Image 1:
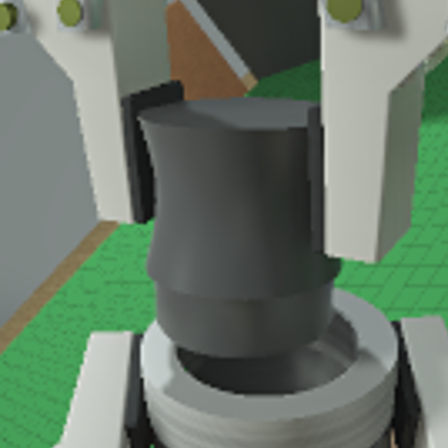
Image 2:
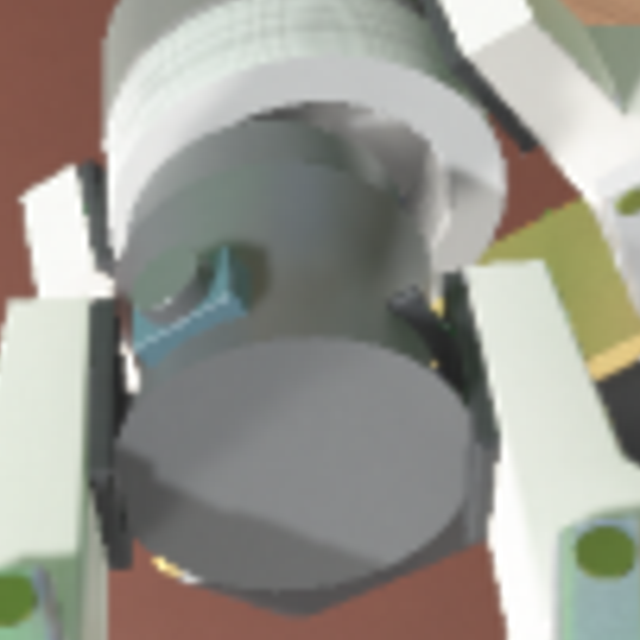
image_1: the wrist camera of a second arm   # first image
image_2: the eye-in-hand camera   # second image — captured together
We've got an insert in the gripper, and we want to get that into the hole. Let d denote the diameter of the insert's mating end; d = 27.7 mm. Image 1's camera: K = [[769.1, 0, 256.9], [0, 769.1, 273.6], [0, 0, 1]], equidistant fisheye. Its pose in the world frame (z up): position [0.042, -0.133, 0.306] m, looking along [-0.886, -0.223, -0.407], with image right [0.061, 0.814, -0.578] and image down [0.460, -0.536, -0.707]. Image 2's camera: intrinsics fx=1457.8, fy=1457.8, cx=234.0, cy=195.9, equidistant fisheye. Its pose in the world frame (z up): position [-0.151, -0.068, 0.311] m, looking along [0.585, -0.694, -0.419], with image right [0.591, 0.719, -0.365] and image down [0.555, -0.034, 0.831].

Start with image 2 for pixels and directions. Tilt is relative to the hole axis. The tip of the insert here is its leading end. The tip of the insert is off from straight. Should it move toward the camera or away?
toward

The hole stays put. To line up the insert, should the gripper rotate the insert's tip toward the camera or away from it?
Rotate the tip 7° toward the camera.

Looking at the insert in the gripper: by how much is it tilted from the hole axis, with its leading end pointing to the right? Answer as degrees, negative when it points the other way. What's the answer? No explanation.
+1
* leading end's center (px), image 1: (244, 320)
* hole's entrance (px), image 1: (268, 340)
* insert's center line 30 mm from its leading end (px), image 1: (243, 132)
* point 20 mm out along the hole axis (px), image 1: (263, 223)
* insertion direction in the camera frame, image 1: [0.04, 0.89, 0.46]
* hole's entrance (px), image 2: (309, 215)
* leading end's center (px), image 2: (266, 231)
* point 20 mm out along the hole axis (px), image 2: (336, 366)
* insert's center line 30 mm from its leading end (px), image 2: (291, 449)
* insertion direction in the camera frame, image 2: [-0.09, -0.68, 0.73]
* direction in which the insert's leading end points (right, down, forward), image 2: [-0.05, -0.59, 0.81]
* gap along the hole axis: 2.2 mm
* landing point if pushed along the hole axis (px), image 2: (264, 216)
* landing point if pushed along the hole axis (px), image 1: (244, 332)

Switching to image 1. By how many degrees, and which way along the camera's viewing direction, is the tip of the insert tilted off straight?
7° toward the camera

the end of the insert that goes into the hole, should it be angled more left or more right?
right

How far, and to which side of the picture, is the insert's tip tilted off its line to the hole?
2° to the left

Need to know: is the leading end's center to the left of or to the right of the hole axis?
left

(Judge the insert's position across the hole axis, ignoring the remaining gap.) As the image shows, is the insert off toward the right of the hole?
No
